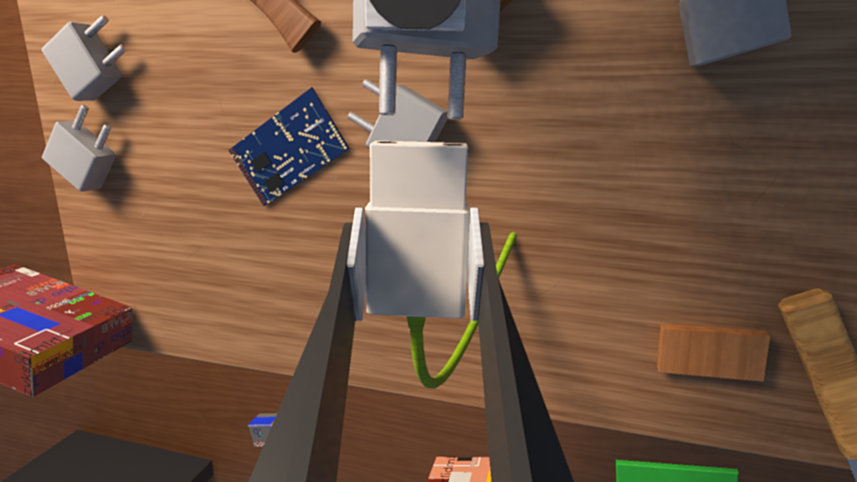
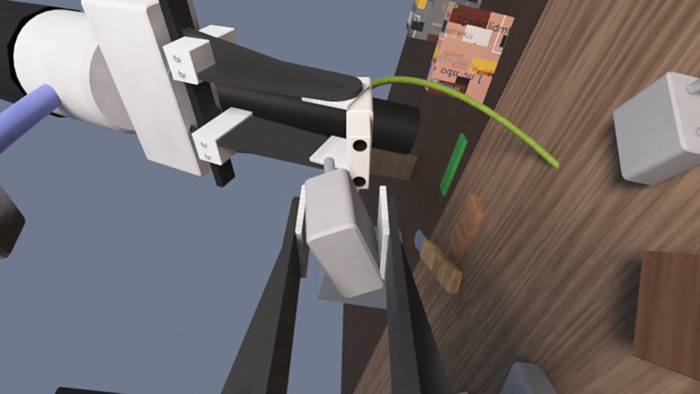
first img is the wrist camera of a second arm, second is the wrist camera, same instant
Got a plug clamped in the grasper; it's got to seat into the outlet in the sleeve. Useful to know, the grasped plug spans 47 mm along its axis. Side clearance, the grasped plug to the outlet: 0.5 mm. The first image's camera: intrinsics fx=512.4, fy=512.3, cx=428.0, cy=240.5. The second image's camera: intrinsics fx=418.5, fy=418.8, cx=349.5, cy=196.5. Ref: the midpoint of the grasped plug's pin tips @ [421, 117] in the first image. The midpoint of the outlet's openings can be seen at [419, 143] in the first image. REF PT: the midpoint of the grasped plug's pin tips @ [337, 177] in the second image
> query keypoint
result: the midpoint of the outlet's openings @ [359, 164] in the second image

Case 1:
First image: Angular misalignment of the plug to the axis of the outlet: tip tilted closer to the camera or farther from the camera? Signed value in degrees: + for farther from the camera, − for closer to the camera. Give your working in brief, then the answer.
If it were straight, the plug would be seen about 87° from end-on
It's seen about 94° from end-on
Its tail end leans 94 - 87 = 7° farther from the camera, so its tip points closer to the camera
=> -7
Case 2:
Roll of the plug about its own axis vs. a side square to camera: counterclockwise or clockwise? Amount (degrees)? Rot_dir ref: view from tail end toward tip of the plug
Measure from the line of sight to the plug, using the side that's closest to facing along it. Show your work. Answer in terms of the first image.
Across its tip, its midline runs from [379, 114] to [462, 119]
Square to the camera, that would run from [378, 115] to [465, 119]
So it's rolled about 16° counterclockwise
=> counterclockwise, 16°
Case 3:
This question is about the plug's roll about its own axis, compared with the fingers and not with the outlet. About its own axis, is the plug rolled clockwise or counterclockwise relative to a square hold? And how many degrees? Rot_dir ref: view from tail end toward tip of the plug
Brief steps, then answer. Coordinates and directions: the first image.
Across its tip, its midline runs from [379, 114] to [462, 119]
Square in the fingers, that would run from [378, 115] to [465, 118]
So it's rolled about 20° counterclockwise
=> counterclockwise, 20°
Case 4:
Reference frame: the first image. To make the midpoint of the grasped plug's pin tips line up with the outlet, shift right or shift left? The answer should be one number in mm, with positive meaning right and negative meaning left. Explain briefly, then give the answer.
Tip at [421, 117], outlet at [419, 143]
Gap along the axis ≈ 7.9 mm
Pushed straight in, it lands at [421, 147]
Its miss has a component of 1.6 px right
Scale that way ≈ 3.56 px/mm
Offset = 1.6 / 3.56 = 0.4 mm
=> -0.4
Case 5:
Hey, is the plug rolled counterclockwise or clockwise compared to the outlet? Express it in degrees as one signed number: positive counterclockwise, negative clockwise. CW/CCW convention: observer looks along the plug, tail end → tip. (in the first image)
20
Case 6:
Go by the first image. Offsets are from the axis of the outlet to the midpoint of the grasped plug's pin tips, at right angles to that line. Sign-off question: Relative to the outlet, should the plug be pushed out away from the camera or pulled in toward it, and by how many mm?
Out away from the camera, 9.2 mm
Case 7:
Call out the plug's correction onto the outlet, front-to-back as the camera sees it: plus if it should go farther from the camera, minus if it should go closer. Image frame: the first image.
+9.2 mm
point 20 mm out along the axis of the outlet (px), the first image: [421, 70]
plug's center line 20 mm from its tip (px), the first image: [424, 38]
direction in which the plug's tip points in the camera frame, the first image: [-0.04, 0.98, 0.17]
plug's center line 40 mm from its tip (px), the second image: [346, 250]
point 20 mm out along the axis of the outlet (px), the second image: [359, 194]
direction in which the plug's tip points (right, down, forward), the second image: [-0.10, -0.66, 0.74]
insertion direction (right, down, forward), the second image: [0.01, -0.65, 0.76]
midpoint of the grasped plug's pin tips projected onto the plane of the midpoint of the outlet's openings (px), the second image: [338, 166]
